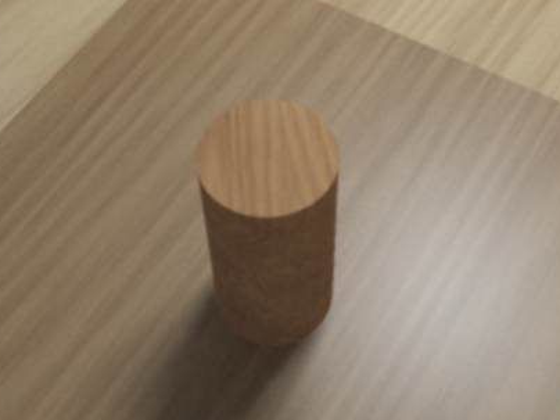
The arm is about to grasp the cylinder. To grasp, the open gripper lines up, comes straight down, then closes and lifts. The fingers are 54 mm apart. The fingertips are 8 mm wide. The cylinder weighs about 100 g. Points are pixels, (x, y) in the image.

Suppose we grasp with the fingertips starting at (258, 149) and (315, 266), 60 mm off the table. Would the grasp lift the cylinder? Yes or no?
Yes
